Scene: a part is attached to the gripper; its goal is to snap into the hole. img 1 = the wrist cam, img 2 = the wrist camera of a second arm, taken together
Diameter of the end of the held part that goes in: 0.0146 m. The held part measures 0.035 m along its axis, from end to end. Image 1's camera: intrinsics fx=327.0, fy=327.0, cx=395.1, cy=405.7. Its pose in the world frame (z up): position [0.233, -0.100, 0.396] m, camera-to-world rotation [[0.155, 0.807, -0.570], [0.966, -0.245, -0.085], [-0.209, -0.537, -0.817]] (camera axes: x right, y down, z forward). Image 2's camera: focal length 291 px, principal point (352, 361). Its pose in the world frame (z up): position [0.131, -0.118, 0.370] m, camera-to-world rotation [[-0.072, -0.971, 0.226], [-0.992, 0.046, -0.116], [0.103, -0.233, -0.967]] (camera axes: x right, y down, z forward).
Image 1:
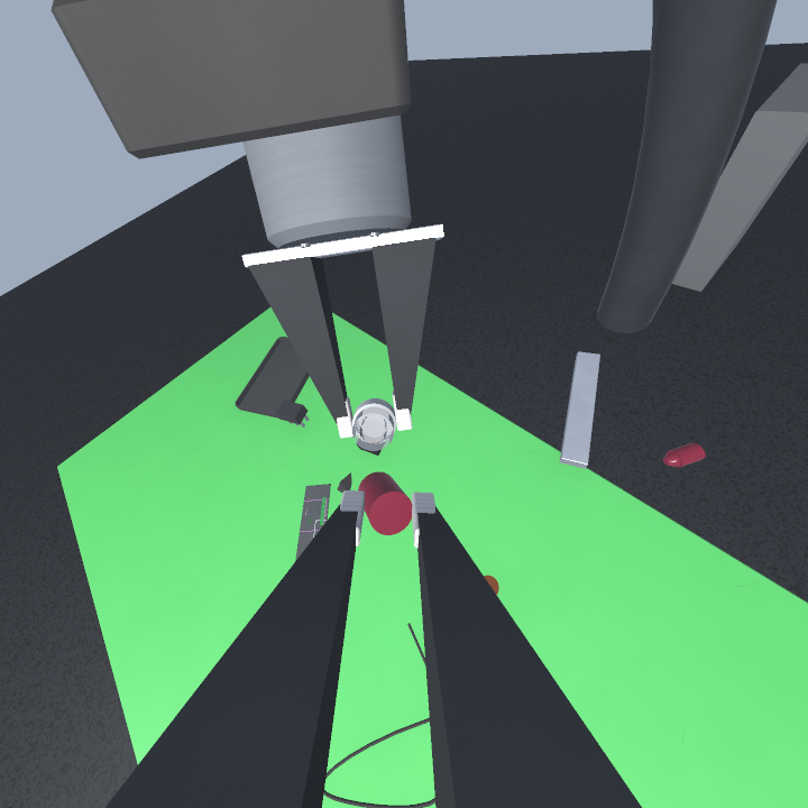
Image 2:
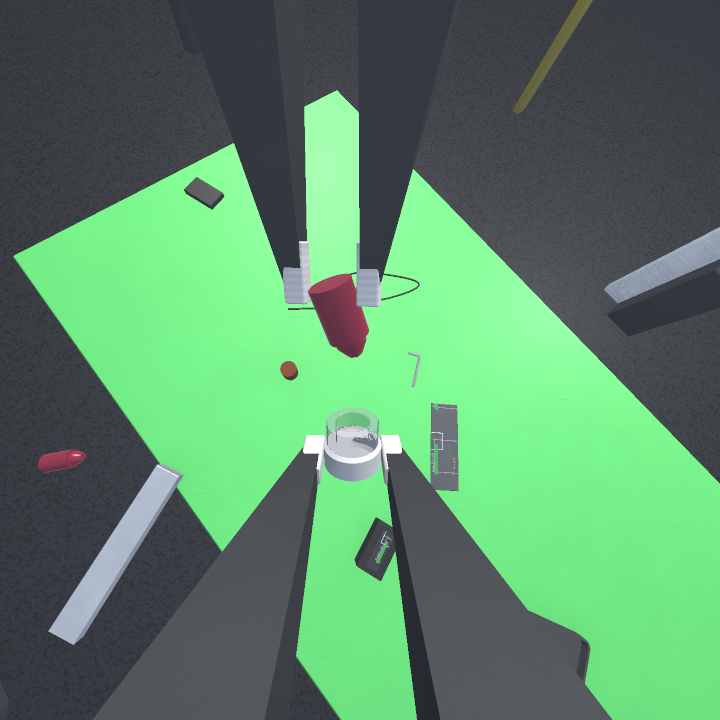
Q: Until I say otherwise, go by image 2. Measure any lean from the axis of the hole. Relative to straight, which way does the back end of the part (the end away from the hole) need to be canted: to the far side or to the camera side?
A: Far side
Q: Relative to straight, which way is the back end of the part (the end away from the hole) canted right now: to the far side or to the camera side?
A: Camera side
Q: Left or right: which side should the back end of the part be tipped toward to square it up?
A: Right
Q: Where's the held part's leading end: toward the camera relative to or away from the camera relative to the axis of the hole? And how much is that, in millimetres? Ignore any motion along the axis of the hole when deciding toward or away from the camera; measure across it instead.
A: away, 17 mm
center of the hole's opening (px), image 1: (373, 432)
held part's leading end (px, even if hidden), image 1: (372, 483)
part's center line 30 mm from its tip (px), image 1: (388, 508)
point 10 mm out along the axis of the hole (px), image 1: (372, 440)
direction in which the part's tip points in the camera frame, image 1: [-0.29, -0.13, 0.95]
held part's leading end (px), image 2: (355, 353)
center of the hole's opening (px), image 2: (352, 421)
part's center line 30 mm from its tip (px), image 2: (333, 294)
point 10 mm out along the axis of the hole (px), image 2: (352, 402)
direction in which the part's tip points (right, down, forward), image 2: [0.31, 0.81, 0.50]
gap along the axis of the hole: 27 mm
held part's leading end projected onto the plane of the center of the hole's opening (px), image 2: (355, 402)
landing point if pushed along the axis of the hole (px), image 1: (375, 458)
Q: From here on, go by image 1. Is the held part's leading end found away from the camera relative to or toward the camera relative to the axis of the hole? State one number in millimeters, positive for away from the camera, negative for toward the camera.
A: 17
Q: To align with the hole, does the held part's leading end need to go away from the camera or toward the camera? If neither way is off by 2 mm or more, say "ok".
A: toward
